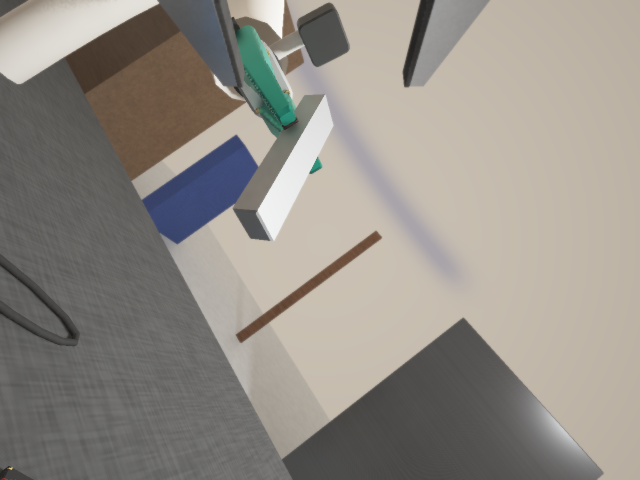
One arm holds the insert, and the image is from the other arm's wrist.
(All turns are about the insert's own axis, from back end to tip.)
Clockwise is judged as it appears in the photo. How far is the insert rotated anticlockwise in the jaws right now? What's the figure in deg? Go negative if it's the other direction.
-11.0
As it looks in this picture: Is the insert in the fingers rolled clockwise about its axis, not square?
yes
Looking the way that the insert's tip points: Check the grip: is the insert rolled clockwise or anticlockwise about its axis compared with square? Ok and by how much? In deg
anticlockwise, 11.0°
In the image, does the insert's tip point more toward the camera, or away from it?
toward
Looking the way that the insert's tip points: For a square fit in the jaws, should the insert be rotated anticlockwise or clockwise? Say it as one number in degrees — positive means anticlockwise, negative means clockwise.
-11.0
